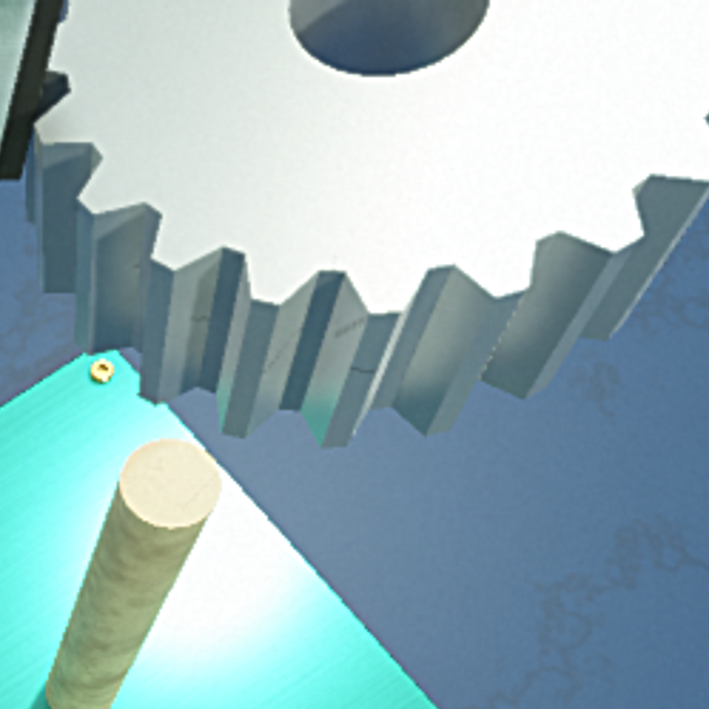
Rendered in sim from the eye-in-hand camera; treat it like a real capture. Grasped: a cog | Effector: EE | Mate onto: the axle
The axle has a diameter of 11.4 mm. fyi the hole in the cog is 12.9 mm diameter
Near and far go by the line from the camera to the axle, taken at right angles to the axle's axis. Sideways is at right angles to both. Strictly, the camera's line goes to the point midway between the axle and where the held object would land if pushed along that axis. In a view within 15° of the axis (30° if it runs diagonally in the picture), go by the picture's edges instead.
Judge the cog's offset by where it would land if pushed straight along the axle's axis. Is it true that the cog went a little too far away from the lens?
Yes

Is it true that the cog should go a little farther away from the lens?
No

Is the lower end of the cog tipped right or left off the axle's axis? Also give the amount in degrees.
right, 7°

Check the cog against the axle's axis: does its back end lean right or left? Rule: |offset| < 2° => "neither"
left
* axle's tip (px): (170, 482)
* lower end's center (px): (338, 175)
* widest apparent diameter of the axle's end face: 102 px
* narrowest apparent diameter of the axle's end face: 89 px
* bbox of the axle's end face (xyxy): [119, 438, 222, 527]
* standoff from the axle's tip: 42.6 mm
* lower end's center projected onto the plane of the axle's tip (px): (200, 469)
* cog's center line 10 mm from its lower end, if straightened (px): (389, 66)
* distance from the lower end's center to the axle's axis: 3.7 mm
